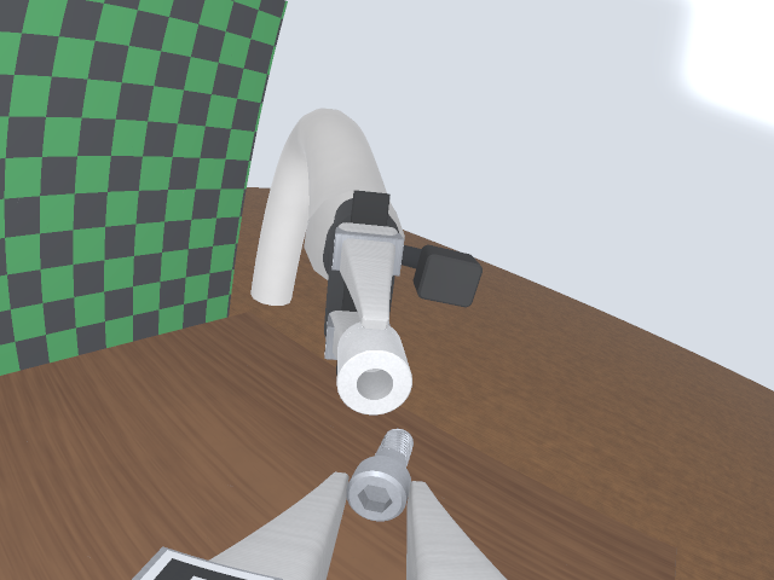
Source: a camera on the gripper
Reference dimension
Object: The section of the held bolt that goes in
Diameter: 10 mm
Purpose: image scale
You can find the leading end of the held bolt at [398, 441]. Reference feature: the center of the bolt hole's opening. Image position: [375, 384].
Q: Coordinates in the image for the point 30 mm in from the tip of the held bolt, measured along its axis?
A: [379, 488]

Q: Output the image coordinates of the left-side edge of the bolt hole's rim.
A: [356, 387]

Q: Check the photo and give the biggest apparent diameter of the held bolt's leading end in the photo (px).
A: 30 px

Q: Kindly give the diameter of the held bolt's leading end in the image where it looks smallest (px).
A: 26 px

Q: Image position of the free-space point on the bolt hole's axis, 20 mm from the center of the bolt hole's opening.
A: [380, 422]

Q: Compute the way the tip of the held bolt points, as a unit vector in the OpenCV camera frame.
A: [0.22, -0.08, 0.97]

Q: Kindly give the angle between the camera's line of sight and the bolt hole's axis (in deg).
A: 31 deg

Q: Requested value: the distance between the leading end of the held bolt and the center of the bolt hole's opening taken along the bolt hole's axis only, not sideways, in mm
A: 1.7 mm

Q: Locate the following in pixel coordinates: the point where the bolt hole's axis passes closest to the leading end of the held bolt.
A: [375, 387]

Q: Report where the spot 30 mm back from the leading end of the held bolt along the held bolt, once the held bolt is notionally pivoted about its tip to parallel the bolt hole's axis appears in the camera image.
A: [411, 508]

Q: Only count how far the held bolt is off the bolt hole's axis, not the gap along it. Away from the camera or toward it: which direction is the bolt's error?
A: Away from the camera.

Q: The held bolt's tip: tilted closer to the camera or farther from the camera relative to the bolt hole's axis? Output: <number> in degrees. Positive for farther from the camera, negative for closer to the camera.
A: 15

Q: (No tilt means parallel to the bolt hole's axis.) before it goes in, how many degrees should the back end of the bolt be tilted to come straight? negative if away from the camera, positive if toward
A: -15°

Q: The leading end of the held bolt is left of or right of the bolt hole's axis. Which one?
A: right

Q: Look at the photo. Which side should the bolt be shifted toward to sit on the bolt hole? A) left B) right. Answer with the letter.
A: A

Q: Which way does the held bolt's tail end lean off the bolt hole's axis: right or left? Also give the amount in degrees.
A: left, 14 deg

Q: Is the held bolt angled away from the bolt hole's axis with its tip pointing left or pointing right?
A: right
